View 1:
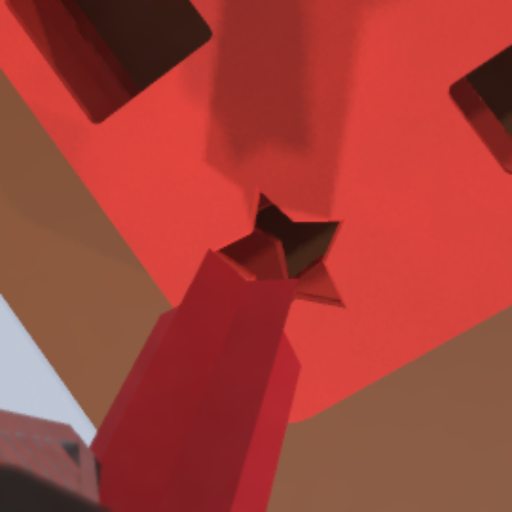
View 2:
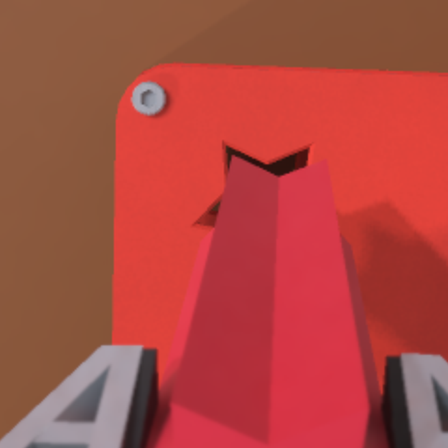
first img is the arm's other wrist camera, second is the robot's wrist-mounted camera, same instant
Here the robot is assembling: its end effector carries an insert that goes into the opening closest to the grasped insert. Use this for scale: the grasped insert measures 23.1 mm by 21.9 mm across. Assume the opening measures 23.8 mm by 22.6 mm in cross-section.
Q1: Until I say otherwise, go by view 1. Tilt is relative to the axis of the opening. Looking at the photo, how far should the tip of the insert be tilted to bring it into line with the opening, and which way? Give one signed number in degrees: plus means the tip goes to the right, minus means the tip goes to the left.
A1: 7°
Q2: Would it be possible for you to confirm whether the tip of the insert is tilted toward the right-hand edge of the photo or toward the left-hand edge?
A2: It is tilted toward the left-hand edge.
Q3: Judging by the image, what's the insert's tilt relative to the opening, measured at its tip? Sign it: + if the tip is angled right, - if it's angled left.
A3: -7°
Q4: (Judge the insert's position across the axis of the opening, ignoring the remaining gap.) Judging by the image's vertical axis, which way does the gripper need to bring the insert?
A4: Up
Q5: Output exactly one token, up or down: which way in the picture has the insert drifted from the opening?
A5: down
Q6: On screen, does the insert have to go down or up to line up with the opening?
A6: Up
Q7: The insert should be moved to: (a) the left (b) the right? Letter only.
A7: b
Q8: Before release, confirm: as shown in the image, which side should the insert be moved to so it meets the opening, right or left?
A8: Right
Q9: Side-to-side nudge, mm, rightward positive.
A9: 1 mm
